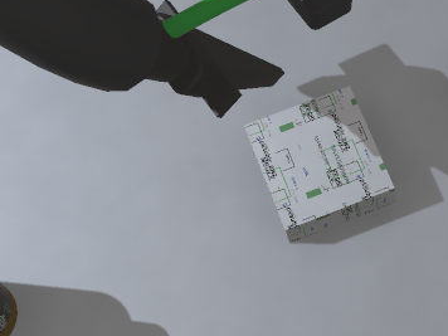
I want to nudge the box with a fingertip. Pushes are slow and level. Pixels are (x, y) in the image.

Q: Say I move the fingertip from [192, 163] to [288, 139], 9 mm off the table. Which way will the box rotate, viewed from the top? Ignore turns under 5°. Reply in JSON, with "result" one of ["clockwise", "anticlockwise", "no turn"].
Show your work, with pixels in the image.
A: In the image, it goes mostly right.
The center of mass is at [319, 163]. Projected to the push's height, it's at [320, 167].
The push's line passes above the center of mass.
Pushing right, above the center of mass, turns it clockwise.
Answer: {"result": "clockwise"}
